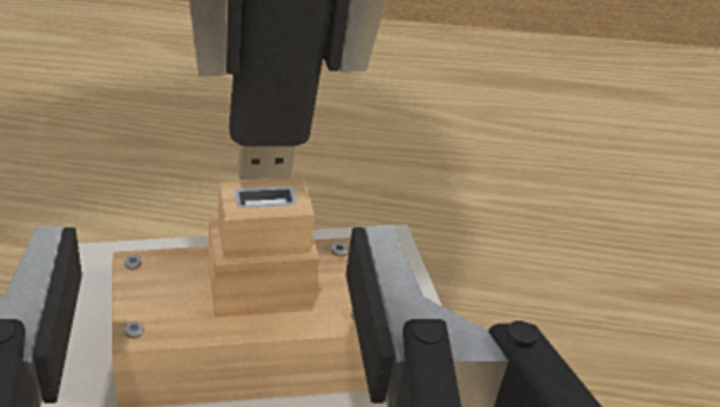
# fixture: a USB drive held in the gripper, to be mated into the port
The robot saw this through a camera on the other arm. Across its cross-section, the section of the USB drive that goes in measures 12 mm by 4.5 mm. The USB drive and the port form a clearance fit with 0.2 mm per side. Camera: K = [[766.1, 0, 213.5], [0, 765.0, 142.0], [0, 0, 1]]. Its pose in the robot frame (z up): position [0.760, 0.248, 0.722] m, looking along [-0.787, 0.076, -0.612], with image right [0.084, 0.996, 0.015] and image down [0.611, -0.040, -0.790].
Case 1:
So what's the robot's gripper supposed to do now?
Tilt the USB drive's upper end 2 degrees to the left and 2 degrees away from the viewer, pivoting on its bottom. Move the USB drive 0.8 mm to the right. Then slide it straight in.

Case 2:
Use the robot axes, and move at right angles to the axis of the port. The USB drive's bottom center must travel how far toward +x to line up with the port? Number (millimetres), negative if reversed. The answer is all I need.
0.1

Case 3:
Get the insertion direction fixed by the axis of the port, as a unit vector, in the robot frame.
[0.00, 0.00, -1.00]

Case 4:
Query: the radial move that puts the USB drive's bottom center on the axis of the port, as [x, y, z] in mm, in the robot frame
[0.1, 0.8, 0.0]

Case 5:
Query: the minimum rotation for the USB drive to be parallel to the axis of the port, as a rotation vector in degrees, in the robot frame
[2, -3, 0]

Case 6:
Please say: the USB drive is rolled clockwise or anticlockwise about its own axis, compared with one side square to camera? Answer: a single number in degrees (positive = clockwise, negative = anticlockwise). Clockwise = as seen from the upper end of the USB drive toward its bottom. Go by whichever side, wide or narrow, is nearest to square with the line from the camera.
-12
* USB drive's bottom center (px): (263, 173)
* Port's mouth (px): (265, 197)
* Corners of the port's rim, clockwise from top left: (238, 191), (289, 188), (293, 202), (240, 205)
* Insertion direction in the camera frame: [-0.02, 0.79, 0.61]
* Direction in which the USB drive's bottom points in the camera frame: [-0.05, 0.76, 0.64]
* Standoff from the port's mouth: 7.3 mm
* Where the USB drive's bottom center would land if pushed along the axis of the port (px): (262, 196)
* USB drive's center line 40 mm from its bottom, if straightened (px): (275, 17)
